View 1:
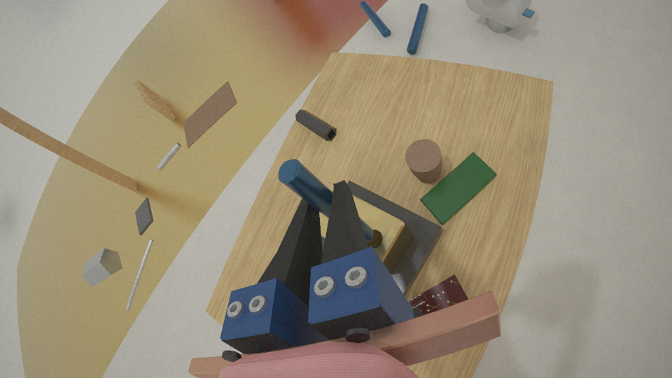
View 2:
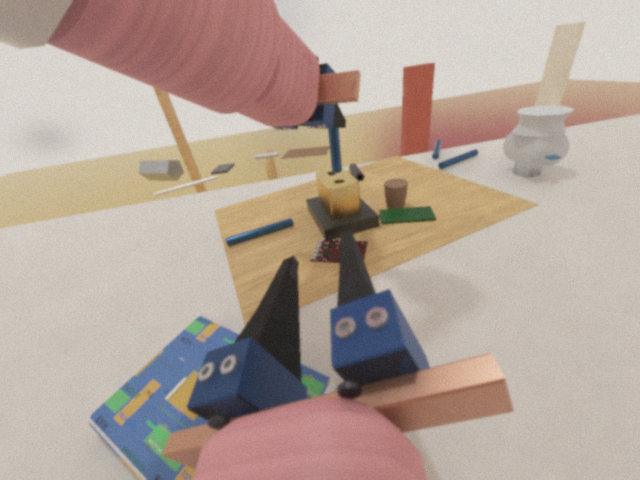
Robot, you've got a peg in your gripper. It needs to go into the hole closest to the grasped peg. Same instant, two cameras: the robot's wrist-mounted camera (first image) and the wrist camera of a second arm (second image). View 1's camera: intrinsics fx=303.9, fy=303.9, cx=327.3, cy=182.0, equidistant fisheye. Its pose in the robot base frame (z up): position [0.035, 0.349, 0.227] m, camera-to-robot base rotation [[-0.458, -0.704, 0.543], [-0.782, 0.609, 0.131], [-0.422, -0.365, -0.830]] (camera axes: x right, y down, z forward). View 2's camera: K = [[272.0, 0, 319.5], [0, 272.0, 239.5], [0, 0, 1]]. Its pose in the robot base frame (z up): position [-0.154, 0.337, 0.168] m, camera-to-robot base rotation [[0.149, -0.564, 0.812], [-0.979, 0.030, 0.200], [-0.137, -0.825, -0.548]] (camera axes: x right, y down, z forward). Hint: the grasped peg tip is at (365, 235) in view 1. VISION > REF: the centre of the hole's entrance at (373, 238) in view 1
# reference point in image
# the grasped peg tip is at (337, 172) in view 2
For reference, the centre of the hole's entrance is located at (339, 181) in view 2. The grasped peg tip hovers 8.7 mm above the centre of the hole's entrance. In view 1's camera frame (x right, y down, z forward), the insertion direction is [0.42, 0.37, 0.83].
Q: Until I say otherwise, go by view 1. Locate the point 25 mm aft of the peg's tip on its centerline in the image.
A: (345, 218)

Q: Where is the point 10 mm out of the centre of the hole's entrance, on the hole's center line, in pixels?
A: (367, 235)

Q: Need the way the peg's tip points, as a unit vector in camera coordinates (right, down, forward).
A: [0.48, 0.46, 0.75]

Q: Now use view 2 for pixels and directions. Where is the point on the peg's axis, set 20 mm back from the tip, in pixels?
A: (335, 150)

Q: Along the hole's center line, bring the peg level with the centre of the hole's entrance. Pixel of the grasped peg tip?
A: (338, 181)

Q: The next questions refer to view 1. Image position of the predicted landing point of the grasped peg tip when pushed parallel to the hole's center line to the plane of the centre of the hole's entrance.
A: (370, 238)

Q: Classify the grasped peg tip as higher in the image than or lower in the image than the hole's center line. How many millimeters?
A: 0.3 mm higher

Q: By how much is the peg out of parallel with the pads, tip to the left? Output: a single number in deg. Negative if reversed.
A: -2

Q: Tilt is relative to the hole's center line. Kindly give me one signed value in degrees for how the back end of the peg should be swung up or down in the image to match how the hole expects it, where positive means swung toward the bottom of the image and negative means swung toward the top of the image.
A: +7°

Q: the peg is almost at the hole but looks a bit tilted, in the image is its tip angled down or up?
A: its tip is angled down.
